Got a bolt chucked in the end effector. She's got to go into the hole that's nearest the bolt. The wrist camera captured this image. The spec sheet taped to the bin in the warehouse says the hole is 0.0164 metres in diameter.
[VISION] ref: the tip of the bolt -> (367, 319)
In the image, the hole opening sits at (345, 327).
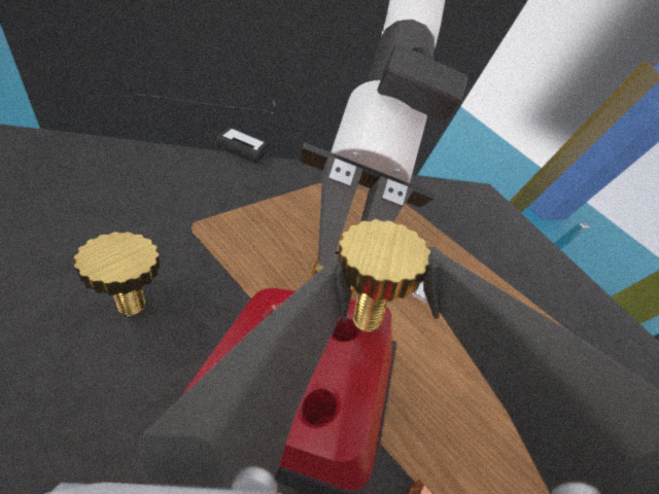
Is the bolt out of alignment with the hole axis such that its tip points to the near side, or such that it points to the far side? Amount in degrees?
Far side, 7°
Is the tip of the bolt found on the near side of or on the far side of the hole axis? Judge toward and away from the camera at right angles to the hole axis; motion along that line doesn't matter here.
Near side
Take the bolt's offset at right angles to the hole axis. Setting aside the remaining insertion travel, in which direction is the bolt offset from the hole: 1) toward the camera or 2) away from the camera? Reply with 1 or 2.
1
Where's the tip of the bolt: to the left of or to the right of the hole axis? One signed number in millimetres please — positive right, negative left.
13
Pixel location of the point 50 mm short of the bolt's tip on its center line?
(383, 254)
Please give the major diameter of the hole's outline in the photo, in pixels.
28 px
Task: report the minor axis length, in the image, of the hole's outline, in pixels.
23 px
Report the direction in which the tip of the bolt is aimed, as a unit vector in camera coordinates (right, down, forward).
[-0.07, 0.73, 0.68]
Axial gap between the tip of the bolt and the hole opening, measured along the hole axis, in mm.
6 mm
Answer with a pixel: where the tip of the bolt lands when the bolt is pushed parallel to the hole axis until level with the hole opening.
(367, 327)
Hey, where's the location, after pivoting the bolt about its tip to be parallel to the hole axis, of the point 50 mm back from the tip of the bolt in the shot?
(360, 247)
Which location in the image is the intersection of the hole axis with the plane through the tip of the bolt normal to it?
(344, 319)
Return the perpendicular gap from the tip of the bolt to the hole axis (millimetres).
13 mm
